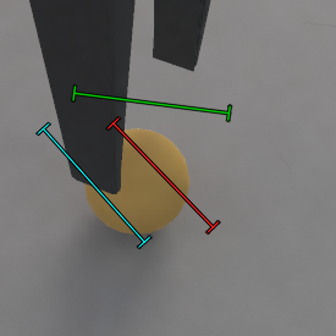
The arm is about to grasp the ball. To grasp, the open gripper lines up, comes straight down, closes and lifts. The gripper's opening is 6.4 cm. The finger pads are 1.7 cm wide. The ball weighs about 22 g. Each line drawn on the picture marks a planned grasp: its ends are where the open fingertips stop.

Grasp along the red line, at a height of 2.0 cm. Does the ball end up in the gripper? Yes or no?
Yes
